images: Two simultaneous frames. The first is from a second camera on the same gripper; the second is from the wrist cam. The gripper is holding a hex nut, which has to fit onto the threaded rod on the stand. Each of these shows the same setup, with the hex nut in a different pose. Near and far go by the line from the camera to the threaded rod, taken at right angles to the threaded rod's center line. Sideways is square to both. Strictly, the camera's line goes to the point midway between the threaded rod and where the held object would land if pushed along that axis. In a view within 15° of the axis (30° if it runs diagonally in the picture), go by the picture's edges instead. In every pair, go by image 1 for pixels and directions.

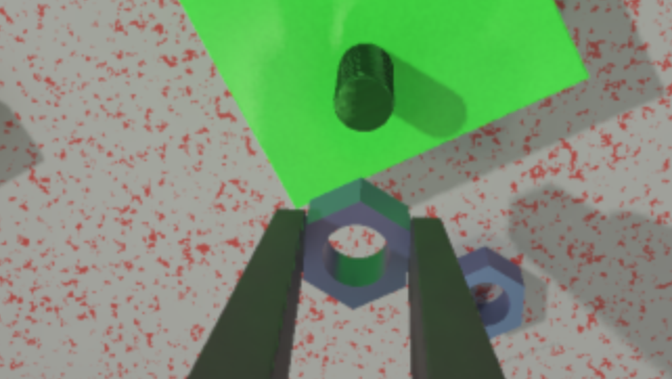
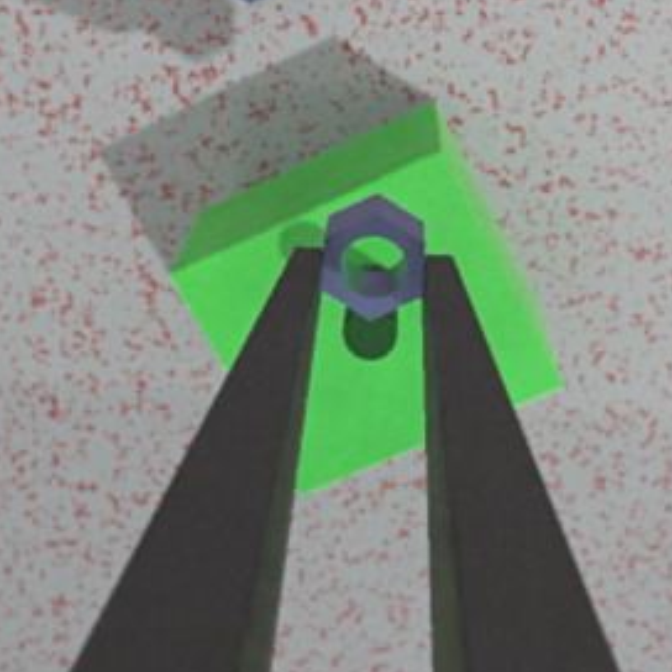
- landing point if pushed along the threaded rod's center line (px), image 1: (358, 217)

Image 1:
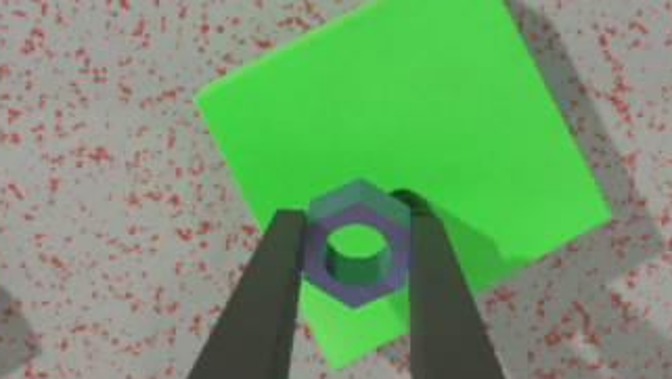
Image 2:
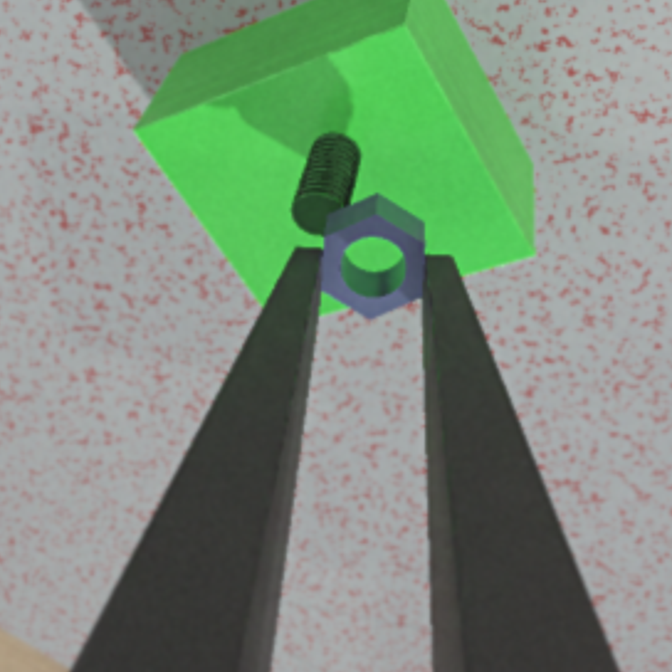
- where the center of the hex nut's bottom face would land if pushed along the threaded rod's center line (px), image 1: (356, 224)

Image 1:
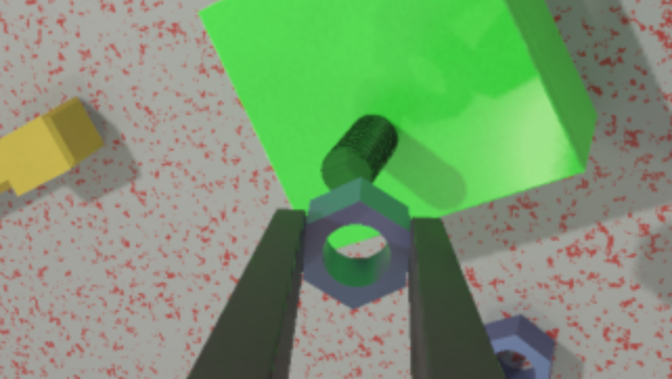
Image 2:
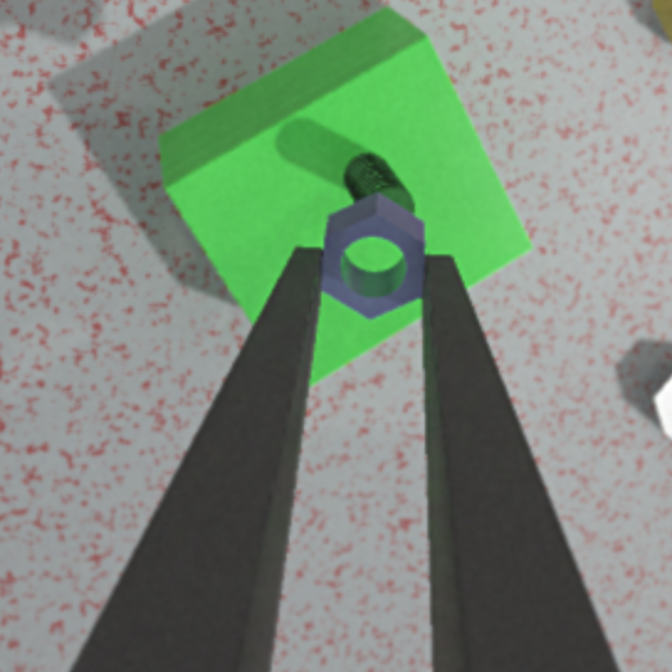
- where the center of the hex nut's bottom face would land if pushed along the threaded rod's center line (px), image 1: (383, 190)

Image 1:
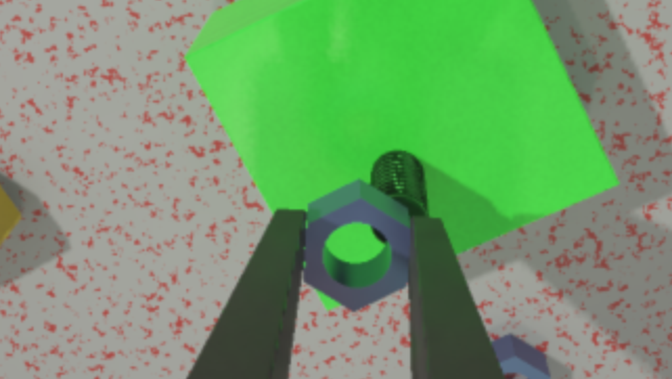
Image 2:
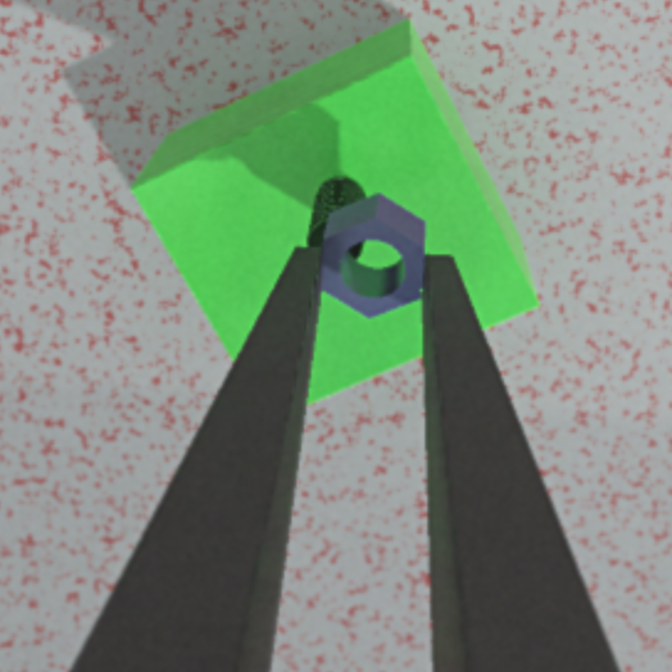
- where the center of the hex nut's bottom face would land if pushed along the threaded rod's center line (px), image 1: (356, 229)
